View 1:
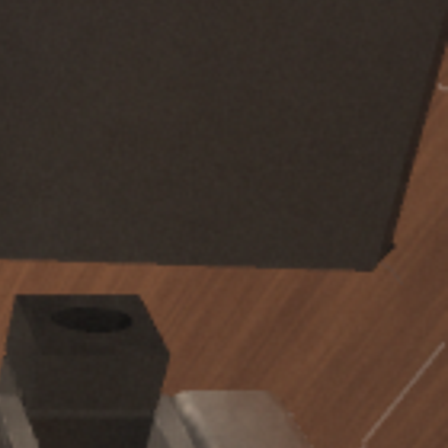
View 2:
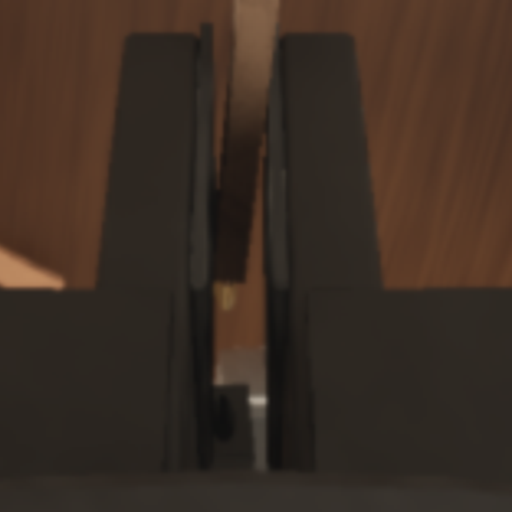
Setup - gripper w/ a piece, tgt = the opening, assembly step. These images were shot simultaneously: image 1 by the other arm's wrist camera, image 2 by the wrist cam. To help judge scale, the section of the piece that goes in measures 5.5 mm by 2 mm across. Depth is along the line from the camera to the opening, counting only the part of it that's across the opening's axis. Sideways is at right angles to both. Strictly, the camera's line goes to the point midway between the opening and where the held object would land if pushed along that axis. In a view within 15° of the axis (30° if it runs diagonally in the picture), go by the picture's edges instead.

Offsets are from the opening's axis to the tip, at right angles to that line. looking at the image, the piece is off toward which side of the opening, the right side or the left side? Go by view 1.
the right side

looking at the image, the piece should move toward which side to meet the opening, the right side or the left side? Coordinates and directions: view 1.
the left side

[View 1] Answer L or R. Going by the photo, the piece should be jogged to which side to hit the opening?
L
